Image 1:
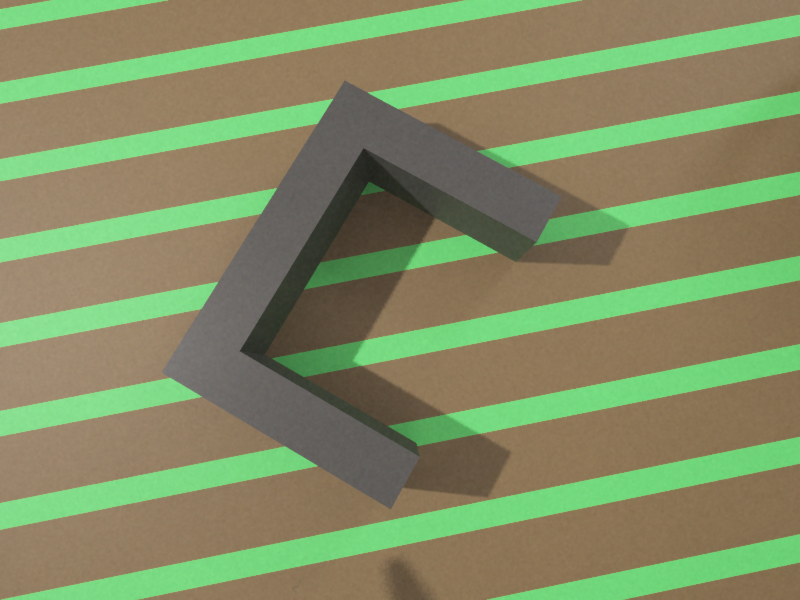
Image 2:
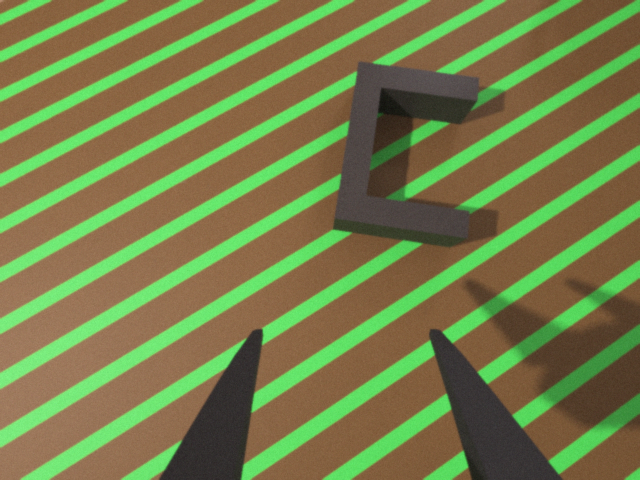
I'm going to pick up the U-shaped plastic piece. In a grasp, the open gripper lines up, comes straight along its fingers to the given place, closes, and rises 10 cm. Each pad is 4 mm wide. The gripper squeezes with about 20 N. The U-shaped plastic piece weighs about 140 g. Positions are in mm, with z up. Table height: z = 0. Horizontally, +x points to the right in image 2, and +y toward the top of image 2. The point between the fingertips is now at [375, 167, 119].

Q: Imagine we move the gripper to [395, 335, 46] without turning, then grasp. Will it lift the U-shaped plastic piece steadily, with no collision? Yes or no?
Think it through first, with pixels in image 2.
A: Open fingertips: [317, 70] and [411, 70]
Their height above the table: 46 mm
Way in: clear.
Between the pads: nothing. They close 17 mm to the side of it.
Answer: No

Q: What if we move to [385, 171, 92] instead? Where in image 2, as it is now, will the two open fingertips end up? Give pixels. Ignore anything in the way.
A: [294, 320] and [433, 320]

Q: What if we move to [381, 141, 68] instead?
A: [288, 379] and [413, 379]

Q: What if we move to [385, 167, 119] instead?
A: [290, 332] and [456, 331]

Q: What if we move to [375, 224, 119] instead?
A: [267, 189] and [420, 189]
